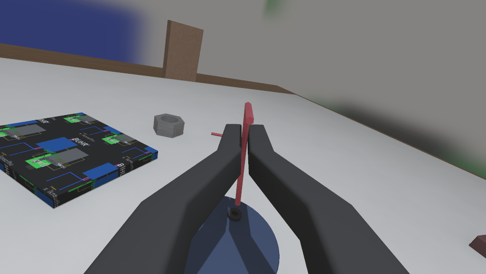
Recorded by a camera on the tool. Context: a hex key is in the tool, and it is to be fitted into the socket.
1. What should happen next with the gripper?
Tilt the hex key's back end 8.8 deg to the right, pivoting on its bottom. Move the hex key 1.2 mm nearer to the camera. Then slide it straight in.
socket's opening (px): (235, 212)
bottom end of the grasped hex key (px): (237, 204)
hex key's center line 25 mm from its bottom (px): (241, 168)
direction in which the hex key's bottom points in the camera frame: [-0.09, 0.91, 0.40]
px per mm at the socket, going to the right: 1.7
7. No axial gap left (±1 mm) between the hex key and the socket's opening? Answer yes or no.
no
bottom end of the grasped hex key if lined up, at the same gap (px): (237, 205)
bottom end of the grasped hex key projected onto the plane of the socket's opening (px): (235, 211)
